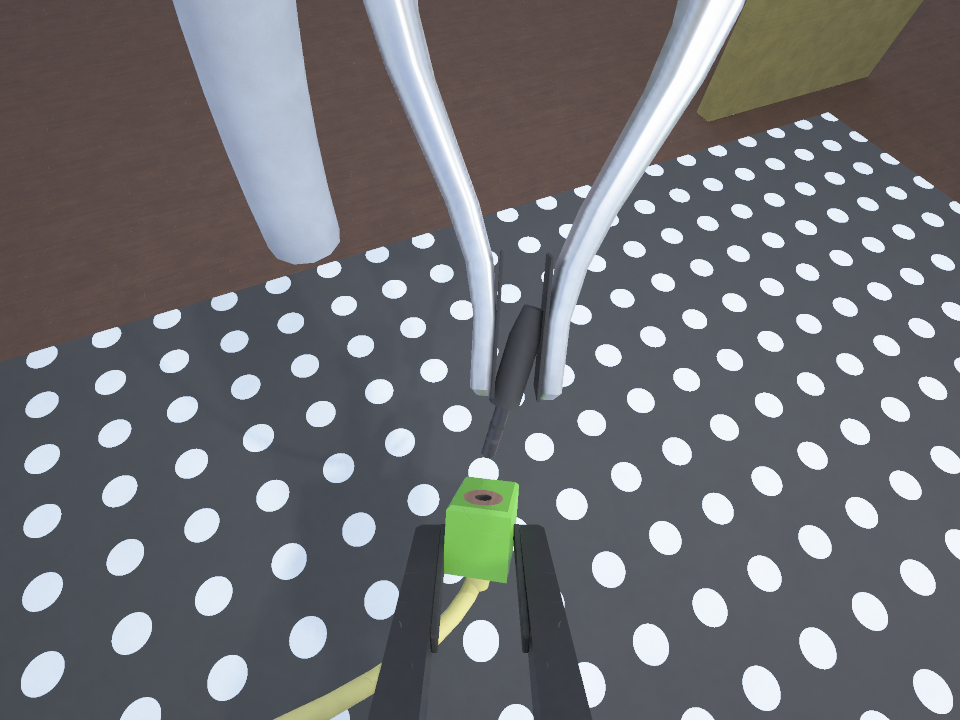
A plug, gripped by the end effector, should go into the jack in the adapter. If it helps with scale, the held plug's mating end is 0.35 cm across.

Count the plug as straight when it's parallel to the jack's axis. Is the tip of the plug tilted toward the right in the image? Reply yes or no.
no
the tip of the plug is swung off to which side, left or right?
left
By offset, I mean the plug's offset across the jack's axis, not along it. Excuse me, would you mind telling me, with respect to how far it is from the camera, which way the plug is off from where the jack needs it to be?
Too far from the camera
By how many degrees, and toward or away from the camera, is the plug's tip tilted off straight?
10 degrees, away from the camera.
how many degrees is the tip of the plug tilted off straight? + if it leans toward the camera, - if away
-10°
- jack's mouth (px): (483, 497)
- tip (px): (487, 455)
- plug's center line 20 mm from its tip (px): (511, 379)
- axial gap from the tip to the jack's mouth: 10 mm
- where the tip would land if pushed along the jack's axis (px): (484, 494)
